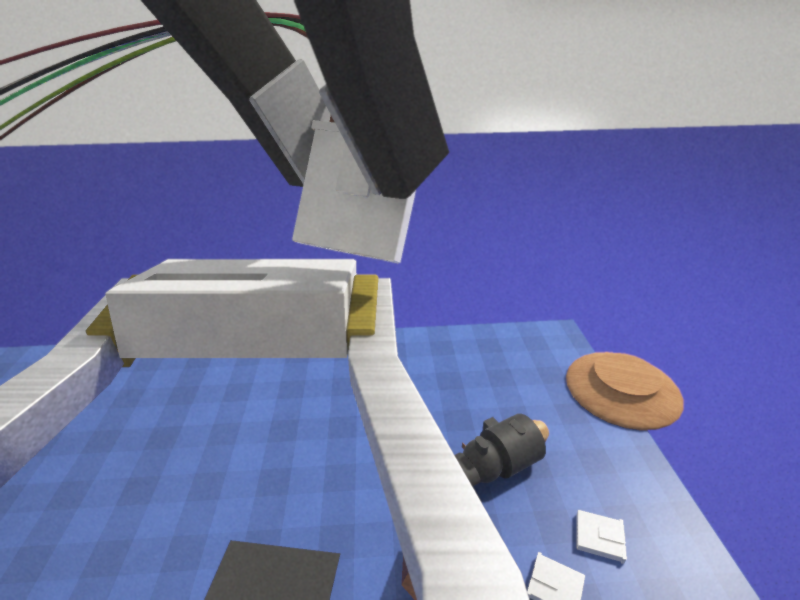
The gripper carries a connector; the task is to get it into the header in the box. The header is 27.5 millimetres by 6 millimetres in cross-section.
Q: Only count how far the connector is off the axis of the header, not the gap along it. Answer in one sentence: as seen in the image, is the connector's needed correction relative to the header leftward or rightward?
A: Its needed correction is leftward.

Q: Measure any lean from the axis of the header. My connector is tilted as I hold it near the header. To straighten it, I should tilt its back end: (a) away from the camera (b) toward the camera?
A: b

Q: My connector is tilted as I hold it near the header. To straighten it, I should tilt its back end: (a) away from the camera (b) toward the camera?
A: b

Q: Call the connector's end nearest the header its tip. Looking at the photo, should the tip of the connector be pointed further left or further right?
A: It should be pointed further right.
